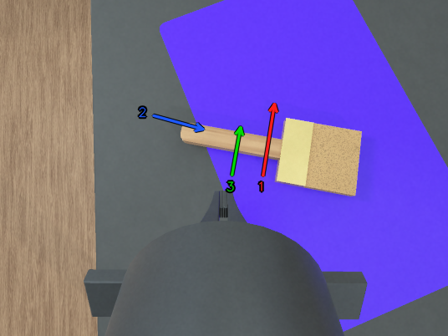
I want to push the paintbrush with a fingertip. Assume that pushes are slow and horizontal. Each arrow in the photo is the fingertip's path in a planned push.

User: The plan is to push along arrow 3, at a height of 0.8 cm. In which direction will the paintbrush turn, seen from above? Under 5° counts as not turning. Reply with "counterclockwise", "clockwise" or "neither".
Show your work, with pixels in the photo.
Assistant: The push goes from (232, 175) to (240, 127).
In the photo, it goes mostly up.
The center of mass is at (288, 151).
The push's line passes left of the center of mass.
Pushing up, left of the center of mass, turns it clockwise.
Answer: clockwise
